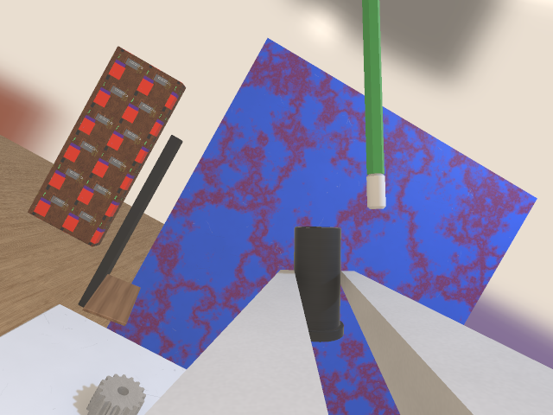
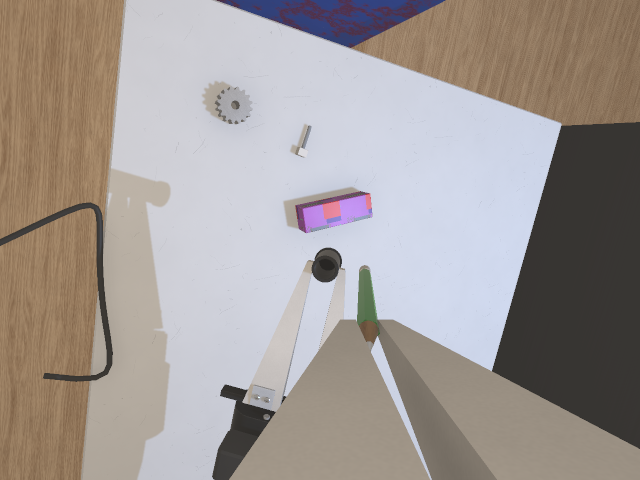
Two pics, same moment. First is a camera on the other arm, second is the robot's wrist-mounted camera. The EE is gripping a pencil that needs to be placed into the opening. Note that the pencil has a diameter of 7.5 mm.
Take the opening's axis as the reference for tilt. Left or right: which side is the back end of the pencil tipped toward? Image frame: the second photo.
Left

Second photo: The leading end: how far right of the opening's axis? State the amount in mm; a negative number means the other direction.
26.4

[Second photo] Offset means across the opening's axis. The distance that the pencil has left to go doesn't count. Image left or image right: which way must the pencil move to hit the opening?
Image left

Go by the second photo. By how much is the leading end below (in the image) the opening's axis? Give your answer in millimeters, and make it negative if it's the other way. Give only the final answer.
-0.6

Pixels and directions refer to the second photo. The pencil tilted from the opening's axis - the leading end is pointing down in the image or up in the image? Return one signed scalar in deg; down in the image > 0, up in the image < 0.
1
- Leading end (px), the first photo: [376, 208]
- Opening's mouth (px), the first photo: [317, 227]
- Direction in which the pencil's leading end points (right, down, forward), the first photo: [0.02, 1.00, -0.03]
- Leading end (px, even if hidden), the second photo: [364, 270]
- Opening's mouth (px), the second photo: [325, 269]
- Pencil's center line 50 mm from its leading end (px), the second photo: [365, 284]
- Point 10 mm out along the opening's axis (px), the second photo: [324, 271]
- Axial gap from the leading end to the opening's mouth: 8.0 mm
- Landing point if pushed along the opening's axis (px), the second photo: [364, 268]
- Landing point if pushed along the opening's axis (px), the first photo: [376, 227]
